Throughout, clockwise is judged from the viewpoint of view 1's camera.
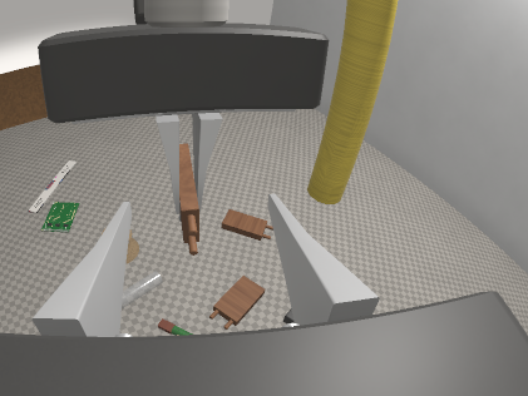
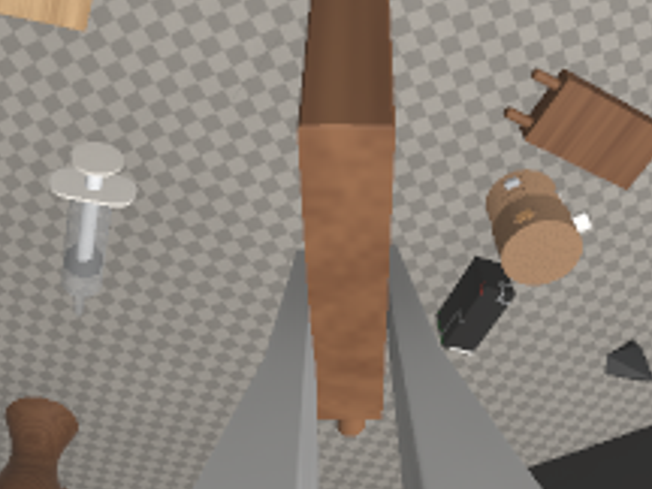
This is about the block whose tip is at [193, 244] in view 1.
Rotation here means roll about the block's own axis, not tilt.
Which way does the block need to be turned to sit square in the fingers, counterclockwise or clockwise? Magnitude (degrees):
Clockwise, 3°
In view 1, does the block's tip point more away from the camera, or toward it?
Toward
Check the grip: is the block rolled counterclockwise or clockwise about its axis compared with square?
Counterclockwise
